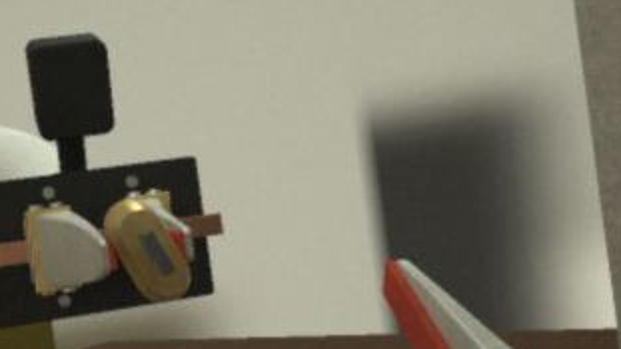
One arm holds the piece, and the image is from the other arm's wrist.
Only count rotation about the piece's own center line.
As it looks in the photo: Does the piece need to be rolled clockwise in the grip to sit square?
yes
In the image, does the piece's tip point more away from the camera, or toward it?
toward
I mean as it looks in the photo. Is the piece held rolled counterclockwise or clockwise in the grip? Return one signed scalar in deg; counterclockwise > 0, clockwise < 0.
23
